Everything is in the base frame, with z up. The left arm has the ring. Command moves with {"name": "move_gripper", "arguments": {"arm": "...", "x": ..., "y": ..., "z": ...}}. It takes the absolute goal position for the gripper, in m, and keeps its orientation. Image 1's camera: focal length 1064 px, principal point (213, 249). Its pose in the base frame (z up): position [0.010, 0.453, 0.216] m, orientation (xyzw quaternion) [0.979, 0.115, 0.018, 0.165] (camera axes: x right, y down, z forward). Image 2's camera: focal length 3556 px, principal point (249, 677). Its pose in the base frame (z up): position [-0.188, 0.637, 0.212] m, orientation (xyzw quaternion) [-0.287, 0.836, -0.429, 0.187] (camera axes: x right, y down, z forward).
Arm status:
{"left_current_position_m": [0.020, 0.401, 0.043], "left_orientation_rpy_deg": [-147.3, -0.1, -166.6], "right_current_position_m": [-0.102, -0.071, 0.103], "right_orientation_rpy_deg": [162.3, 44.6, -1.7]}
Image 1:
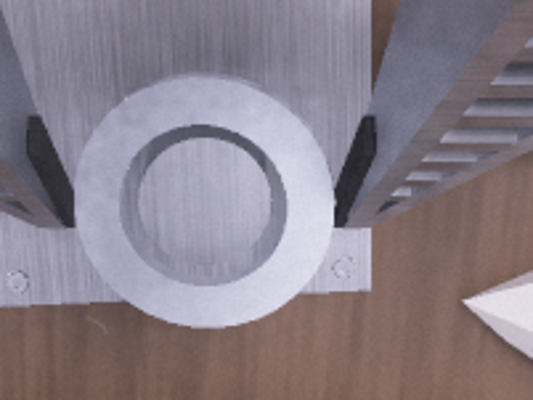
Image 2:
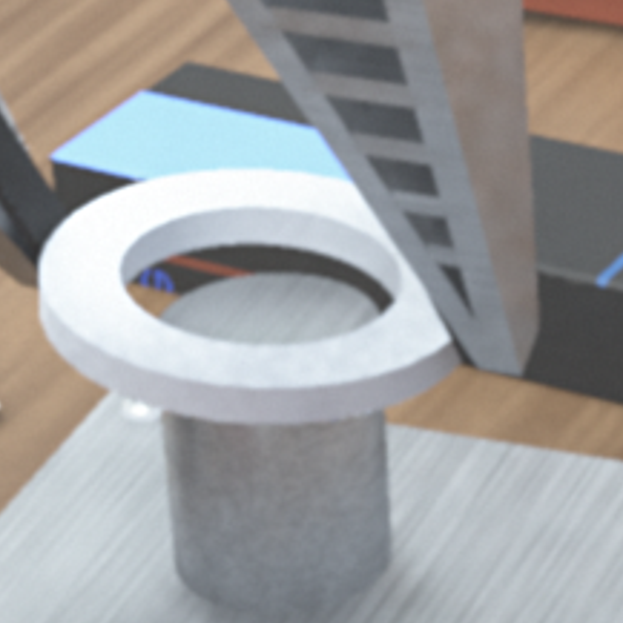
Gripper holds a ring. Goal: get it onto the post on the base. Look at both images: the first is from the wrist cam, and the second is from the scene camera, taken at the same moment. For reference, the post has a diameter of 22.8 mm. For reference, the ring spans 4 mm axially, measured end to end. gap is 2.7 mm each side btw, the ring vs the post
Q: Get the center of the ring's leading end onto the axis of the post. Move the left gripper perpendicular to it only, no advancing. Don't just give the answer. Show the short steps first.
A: Now at [0.020, 0.401, 0.043]
Move by [0.000, -0.001, 0.000]
x: 0.020 + 0.000 = 0.020
y: 0.401 - 0.001 = 0.400
z: 0.043 + 0.000 = 0.043
Answer: {"name": "move_gripper", "arguments": {"arm": "left", "x": 0.020, "y": 0.400, "z": 0.043}}

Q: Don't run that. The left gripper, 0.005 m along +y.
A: {"name": "move_gripper", "arguments": {"arm": "left", "x": 0.020, "y": 0.406, "z": 0.043}}
